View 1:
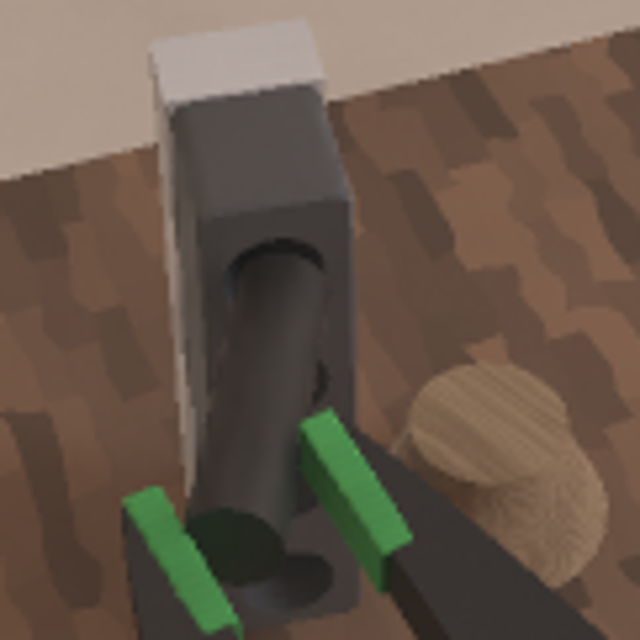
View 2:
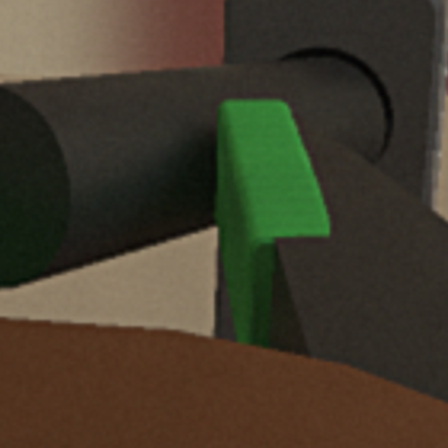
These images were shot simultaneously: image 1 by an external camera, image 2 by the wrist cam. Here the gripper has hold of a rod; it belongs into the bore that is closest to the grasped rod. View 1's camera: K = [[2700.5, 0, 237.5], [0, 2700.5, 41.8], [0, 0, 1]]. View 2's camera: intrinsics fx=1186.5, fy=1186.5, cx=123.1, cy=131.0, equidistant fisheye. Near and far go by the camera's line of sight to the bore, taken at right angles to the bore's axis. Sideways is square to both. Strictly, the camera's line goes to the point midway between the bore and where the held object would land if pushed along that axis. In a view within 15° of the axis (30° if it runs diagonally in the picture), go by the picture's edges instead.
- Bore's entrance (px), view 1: (274, 277)
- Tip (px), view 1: (282, 289)
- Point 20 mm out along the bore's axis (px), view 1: (291, 338)
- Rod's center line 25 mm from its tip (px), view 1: (269, 359)
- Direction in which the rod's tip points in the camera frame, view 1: [0.14, -0.55, 0.82]
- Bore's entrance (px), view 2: (321, 118)
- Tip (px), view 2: (323, 123)
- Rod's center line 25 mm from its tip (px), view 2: (254, 137)
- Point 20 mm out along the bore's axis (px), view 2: (305, 148)
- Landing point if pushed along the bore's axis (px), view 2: (327, 117)
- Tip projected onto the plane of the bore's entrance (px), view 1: (278, 275)

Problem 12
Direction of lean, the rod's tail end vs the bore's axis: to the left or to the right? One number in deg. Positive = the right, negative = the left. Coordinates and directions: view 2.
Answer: -19

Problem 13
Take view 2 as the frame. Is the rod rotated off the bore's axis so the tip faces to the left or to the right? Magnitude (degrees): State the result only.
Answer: 19° right
